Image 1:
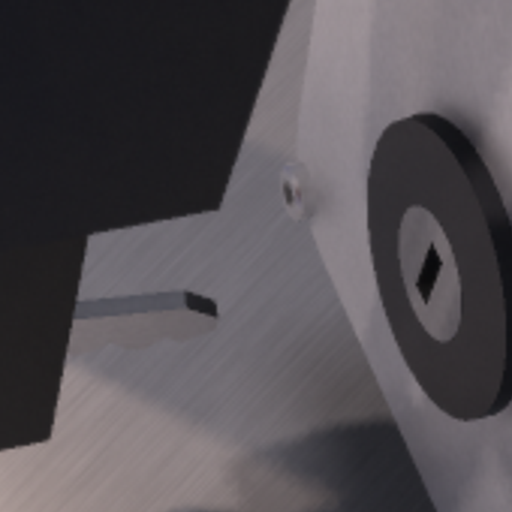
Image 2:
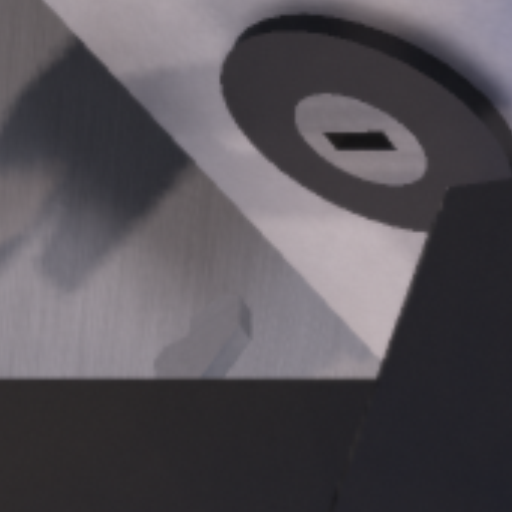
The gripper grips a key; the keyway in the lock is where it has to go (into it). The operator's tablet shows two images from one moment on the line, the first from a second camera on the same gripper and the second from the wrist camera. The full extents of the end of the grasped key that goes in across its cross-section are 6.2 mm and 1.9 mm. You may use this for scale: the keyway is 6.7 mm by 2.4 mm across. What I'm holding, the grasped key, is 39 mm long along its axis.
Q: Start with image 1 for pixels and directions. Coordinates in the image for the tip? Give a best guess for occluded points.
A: [215, 315]
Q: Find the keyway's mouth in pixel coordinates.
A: [429, 274]
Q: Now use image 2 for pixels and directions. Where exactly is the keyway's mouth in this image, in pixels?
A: [359, 140]
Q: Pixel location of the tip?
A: [237, 302]
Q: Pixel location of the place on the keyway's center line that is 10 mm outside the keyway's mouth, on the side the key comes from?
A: [303, 236]
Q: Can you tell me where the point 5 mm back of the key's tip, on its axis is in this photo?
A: [203, 347]
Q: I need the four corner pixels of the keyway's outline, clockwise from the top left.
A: [322, 132], [383, 130], [397, 149], [336, 149]
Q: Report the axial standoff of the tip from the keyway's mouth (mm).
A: 18
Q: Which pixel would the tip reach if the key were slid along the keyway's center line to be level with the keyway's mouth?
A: [343, 121]
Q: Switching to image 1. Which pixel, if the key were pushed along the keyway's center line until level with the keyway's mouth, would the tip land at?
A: [417, 253]
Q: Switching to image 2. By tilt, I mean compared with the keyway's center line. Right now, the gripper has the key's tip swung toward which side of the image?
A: Right
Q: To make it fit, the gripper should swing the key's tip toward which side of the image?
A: Left
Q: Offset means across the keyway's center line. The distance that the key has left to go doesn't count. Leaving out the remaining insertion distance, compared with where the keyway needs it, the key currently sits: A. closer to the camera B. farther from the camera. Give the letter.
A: A
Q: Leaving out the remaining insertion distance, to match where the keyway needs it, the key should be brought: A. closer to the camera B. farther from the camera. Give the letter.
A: B
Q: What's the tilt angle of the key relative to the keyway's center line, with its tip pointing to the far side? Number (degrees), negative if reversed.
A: 10
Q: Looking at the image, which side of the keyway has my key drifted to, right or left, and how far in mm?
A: Left, 2 mm
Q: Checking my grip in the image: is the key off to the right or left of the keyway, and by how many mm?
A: Left, 2 mm
